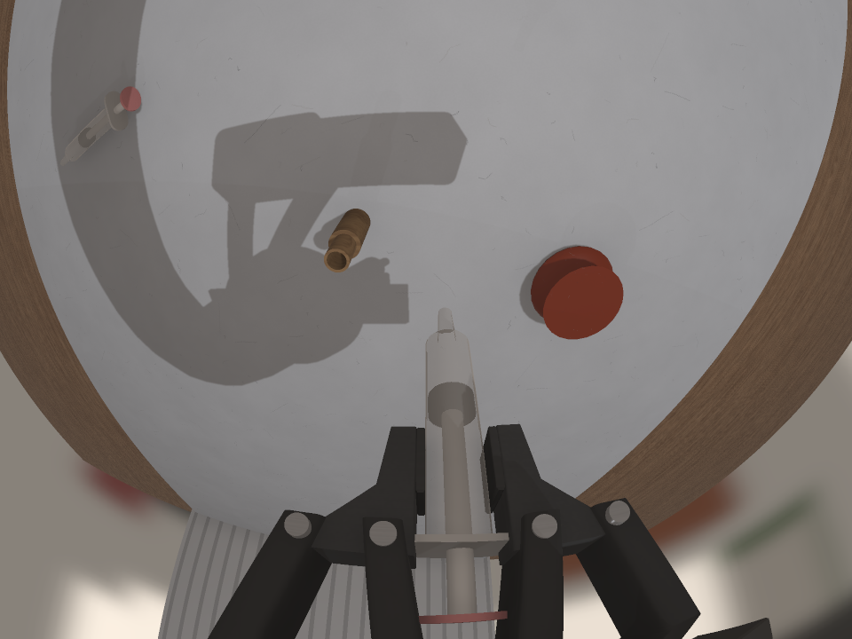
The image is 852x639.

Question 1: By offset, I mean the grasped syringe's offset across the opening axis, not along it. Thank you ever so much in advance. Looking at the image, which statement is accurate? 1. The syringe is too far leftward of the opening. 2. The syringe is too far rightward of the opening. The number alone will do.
2
